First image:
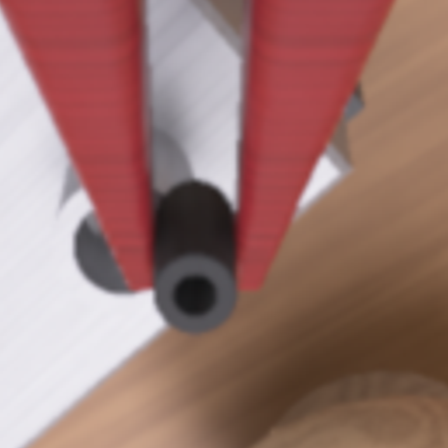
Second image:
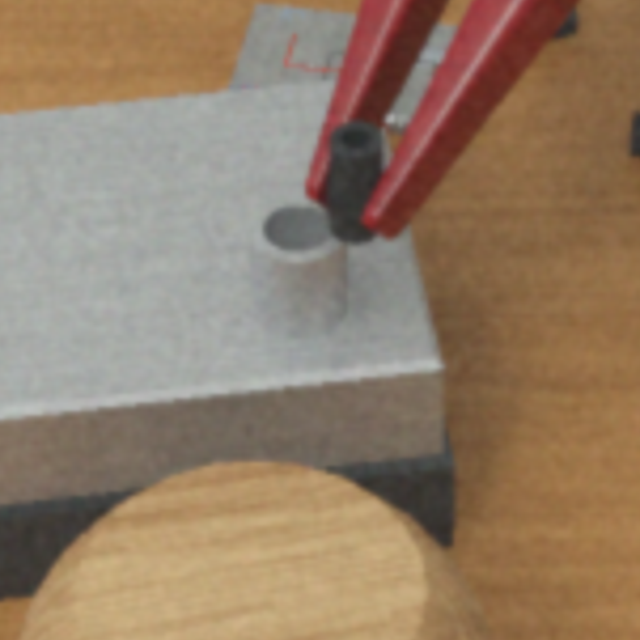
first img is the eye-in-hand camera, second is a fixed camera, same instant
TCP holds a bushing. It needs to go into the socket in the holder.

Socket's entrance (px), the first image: (122, 248)
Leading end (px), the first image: (195, 217)
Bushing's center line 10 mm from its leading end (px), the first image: (195, 268)
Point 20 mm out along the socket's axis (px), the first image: (107, 358)
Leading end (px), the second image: (355, 226)
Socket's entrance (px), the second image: (297, 228)
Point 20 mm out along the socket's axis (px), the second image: (294, 107)
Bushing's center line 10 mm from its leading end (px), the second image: (355, 167)
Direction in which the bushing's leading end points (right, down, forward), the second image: [-0.01, 0.69, 0.73]
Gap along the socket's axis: 1.1 mm
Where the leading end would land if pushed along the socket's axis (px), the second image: (355, 232)
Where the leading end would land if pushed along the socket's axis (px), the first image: (195, 212)
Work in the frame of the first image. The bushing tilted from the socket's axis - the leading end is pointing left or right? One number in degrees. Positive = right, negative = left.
-1
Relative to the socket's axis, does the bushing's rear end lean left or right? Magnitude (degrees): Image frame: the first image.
1 degree right
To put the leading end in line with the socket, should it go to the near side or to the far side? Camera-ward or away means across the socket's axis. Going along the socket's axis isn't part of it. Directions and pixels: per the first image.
Far side
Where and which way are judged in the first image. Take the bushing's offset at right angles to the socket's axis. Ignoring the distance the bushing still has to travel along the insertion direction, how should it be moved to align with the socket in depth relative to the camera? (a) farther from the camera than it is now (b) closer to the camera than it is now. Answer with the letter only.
a
